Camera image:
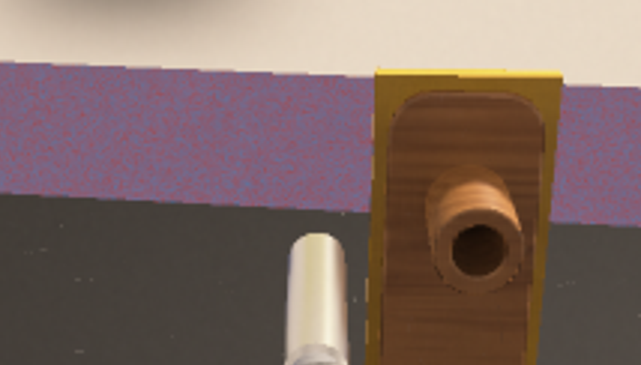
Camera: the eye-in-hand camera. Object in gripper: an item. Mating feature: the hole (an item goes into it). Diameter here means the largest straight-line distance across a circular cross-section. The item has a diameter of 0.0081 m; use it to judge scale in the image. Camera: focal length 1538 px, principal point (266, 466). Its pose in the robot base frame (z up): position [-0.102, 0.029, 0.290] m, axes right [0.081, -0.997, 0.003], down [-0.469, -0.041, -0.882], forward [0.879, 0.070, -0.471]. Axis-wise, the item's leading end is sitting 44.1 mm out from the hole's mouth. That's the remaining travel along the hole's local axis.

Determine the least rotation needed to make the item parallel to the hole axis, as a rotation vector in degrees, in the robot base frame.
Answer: [0, 0, 0]
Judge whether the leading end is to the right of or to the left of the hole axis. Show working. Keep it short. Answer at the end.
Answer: Leading end at (317, 257), hole at (478, 252)
Gap along the axis ≈ 44.1 mm
Pushed straight in, it lands at (319, 167)
Its miss has a component of 148.1 px left
Scale that way ≈ 5.82 px/mm
Offset = 148.1 / 5.82 = 25.4 mm
=> left
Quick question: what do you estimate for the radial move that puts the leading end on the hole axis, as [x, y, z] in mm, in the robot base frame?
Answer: [1.3, -28.2, -15.0]
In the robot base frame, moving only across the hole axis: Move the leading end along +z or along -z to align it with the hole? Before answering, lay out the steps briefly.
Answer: Move right ≈ 25.5 mm, along [0.04, -0.99, 0.16]
Move to the far side ≈ 19.3 mm, along [0.01, -0.16, -0.99]
z: 25.5 × 0.16 + 19.3 × -0.99 = -15.0 mm
=> -z
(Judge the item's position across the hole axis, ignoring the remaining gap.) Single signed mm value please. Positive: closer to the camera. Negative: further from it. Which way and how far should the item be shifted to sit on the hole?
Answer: -19.3
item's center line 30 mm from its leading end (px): (316, 337)
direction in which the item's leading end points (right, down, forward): [0.03, -0.46, 0.89]
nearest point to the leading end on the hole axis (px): (504, 354)
